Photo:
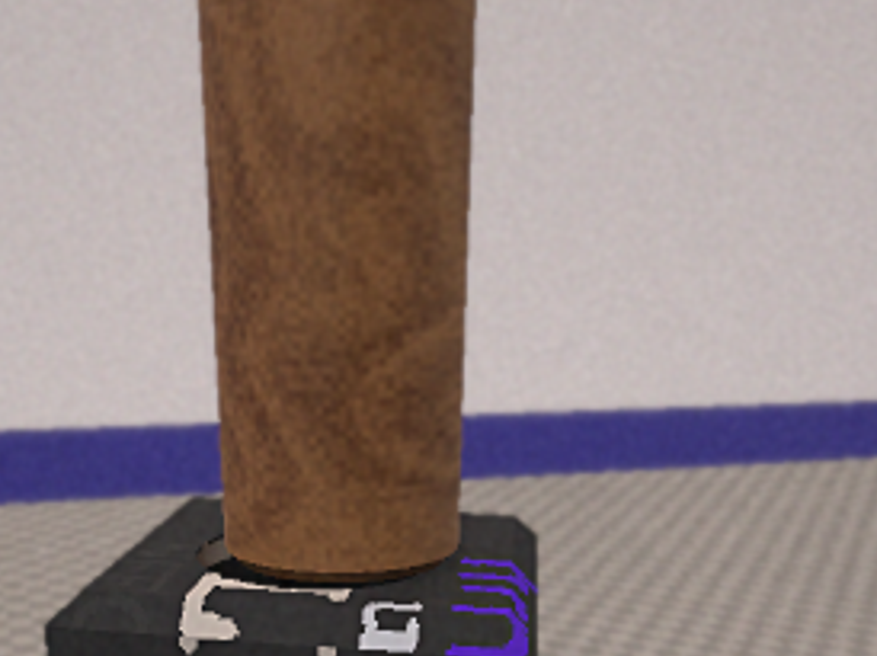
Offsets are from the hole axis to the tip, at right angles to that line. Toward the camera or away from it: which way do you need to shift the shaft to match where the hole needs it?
Away

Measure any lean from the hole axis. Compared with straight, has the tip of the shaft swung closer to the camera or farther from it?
closer

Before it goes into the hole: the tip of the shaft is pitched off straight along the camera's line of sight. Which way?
Toward the lens

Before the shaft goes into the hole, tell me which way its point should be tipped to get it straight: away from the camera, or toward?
Away

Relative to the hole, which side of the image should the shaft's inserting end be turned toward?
Left

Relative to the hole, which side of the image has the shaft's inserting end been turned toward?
Right

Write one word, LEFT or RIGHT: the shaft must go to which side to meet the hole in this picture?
LEFT

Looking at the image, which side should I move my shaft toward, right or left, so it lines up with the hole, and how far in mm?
Left, 2.4 mm
